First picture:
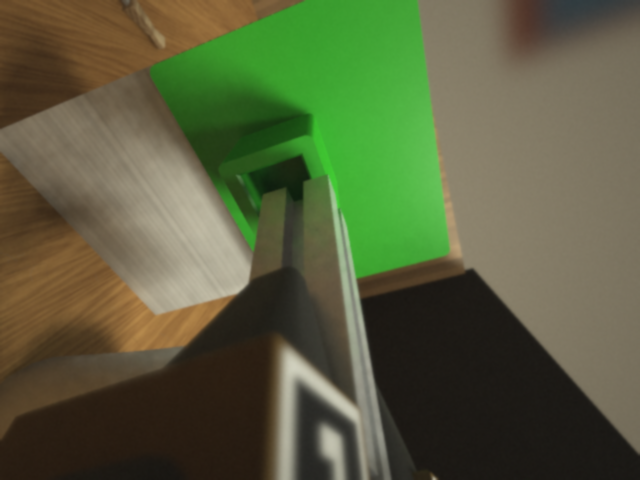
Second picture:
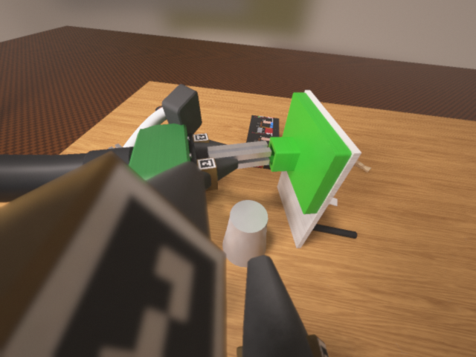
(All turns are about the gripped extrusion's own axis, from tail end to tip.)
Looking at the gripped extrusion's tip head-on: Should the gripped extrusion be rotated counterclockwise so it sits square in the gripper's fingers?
No
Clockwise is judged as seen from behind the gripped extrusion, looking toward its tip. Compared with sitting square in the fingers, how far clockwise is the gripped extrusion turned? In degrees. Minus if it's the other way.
7.0
